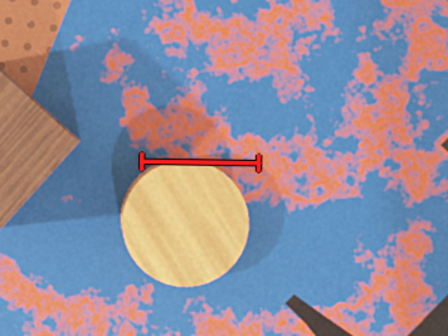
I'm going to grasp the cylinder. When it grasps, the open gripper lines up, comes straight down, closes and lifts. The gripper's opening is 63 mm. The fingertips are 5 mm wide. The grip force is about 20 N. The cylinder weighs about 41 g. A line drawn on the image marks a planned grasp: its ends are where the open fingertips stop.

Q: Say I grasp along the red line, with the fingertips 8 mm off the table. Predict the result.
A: A finger catches its edge, and pushes it aside.
